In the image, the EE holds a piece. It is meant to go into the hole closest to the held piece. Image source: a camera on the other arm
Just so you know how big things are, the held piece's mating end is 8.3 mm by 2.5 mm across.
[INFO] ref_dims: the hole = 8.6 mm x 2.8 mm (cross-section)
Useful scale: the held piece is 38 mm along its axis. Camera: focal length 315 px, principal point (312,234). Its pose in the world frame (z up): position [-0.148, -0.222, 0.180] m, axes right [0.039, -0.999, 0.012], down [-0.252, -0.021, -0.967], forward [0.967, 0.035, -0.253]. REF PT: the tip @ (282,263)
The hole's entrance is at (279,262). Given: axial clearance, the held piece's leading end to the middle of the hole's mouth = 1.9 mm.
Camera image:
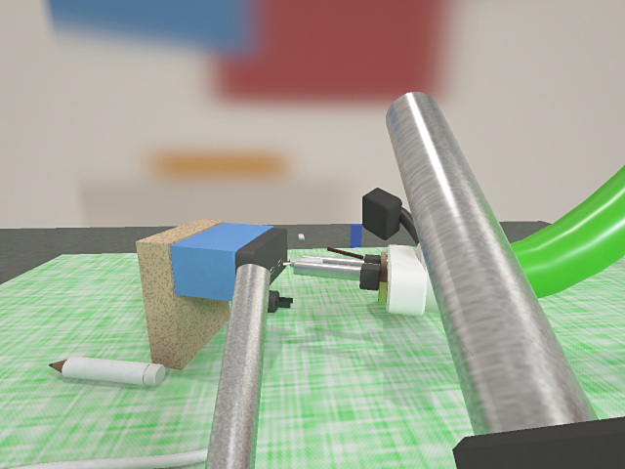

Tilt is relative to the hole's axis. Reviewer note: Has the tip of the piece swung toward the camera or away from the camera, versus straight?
The tip has swung 25° toward the camera.
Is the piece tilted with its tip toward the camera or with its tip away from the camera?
It's tilted 25° with its tip toward the camera.
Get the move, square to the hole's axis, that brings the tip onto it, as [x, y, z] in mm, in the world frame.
[-1.6, 0.3, 1.3]
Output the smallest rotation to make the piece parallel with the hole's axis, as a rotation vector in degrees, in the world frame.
[0, 0, -26]
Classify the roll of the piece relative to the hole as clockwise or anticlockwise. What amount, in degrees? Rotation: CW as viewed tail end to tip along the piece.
Hard to tell from this view: probably between 25° clockwise and 26° anticlockwise. I'd look again from closer, or from another side.
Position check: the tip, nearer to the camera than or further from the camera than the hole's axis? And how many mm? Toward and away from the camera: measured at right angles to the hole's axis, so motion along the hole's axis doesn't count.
Unclear from this view: somewhere between 1.0 mm nearer and 11.0 mm further. A closer look or another angle would help.
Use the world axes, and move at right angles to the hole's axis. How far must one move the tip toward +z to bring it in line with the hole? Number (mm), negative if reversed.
+1.3
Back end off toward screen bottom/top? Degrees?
Toward screen top, 9°
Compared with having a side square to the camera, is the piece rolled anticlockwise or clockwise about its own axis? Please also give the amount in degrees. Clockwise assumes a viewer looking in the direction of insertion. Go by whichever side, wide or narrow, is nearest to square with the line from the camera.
Unclear from this view: probably between 15° clockwise and 36° anticlockwise. A closer look or another angle would help.
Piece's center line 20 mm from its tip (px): (303,262)
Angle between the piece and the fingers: 26°
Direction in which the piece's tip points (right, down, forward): [-0.97, 0.04, -0.23]
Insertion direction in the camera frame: [-0.97, -0.07, 0.21]
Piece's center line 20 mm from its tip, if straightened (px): (303,265)
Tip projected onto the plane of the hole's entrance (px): (280,263)
